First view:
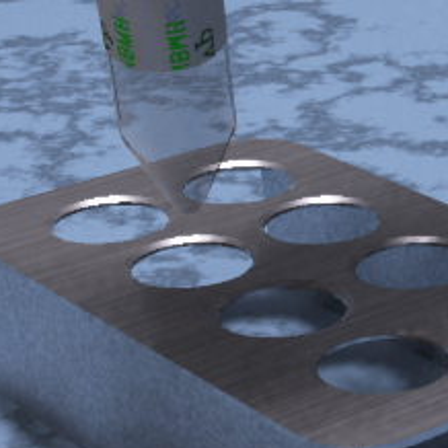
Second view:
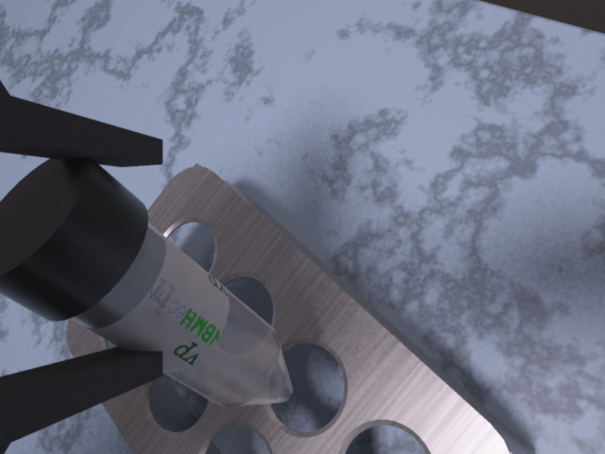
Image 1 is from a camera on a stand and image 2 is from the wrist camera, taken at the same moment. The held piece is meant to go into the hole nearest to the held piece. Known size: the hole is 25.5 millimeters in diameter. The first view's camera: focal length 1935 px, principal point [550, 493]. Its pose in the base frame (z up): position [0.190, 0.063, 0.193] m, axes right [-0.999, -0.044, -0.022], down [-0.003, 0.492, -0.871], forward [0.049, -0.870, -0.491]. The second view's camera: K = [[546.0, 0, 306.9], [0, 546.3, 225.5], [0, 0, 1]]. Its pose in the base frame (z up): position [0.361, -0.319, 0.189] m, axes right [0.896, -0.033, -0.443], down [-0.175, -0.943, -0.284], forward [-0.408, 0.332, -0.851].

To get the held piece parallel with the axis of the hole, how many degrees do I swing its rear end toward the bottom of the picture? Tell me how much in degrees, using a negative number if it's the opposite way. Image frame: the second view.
19.0
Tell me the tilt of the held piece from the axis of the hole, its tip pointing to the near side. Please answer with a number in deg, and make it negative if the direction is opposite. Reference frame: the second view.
6.4
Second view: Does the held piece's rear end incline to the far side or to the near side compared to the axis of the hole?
Far side
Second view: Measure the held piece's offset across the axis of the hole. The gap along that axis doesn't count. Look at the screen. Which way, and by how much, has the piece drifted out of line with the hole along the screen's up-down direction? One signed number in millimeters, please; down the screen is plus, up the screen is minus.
+1.9 mm
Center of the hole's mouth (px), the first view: [191, 260]
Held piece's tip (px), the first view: [189, 204]
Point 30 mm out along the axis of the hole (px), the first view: [174, 122]
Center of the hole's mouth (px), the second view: [303, 386]
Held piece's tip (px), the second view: [283, 392]
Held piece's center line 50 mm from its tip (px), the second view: [164, 307]
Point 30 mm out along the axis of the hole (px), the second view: [249, 382]
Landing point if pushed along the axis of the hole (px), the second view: [302, 393]
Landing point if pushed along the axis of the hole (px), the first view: [195, 257]
